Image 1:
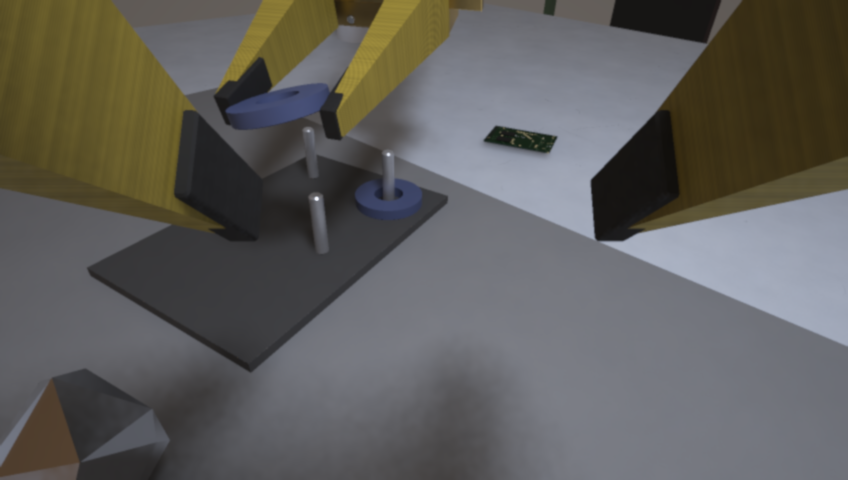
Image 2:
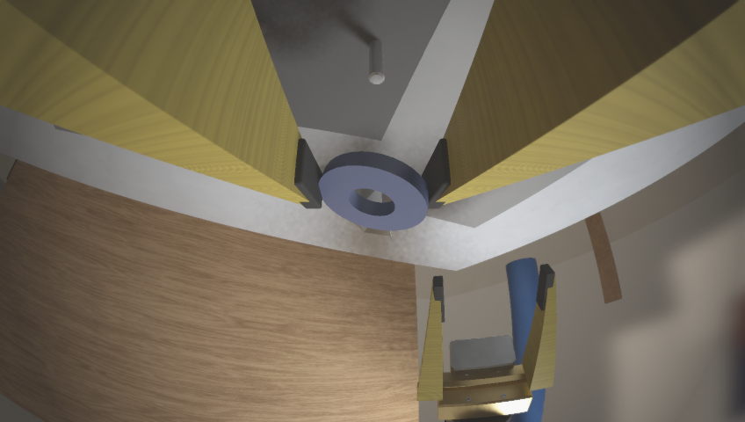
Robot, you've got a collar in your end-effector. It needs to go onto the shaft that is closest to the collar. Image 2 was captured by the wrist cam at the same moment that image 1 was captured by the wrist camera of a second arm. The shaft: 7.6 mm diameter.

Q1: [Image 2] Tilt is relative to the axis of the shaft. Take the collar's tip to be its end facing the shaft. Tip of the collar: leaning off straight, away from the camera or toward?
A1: Away
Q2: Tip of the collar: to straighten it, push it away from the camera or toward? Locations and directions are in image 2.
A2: Toward
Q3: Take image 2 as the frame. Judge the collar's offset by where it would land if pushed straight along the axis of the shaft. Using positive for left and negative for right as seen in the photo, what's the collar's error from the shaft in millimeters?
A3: +1 mm
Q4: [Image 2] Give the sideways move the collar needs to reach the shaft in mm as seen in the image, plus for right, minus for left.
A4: +1 mm
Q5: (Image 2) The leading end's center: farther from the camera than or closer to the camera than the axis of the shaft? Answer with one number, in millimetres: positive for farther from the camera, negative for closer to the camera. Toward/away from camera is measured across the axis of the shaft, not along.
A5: +18
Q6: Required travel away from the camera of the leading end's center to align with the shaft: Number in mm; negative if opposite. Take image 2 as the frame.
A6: -18
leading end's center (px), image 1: [282, 113]
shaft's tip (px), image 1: [315, 194]
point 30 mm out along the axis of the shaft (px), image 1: [308, 141]
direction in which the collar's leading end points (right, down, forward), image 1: [0.19, 0.86, 0.48]
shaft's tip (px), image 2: [376, 79]
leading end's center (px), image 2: [375, 189]
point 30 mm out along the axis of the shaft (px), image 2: [377, 121]
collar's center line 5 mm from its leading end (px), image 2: [372, 199]
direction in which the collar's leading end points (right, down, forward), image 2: [0.24, -0.84, 0.49]
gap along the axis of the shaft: 50 mm
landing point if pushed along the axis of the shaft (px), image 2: [374, 107]
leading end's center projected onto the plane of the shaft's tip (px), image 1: [297, 211]
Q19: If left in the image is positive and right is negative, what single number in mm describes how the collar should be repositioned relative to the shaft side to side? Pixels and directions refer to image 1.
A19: -10 mm
